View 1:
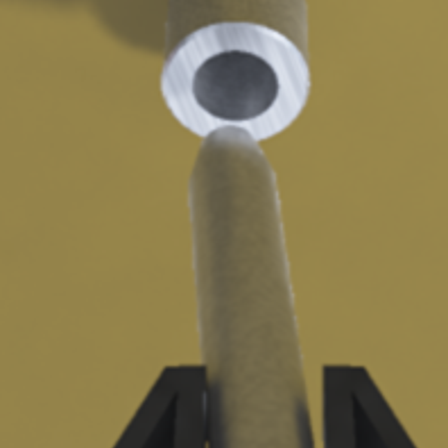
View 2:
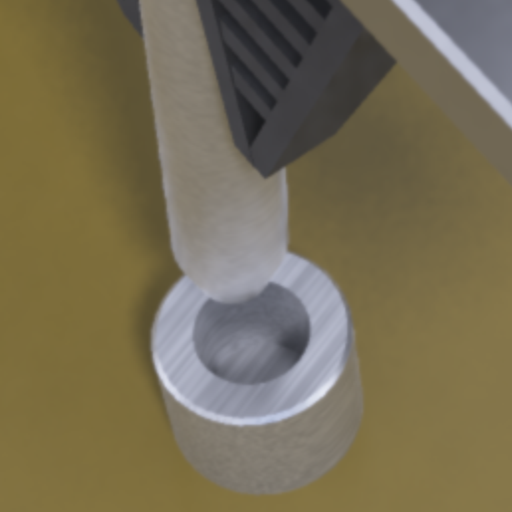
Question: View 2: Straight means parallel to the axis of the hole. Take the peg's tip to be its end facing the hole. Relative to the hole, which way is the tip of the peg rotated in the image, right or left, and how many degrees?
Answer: Left, 3 degrees
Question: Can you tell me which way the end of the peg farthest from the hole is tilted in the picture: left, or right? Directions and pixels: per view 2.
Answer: Right
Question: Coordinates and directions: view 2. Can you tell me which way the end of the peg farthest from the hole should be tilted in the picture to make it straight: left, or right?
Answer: Left
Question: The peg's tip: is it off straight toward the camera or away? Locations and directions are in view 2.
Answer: Away, by 5°.
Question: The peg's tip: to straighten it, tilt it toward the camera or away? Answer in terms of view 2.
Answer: Toward, by 5°.
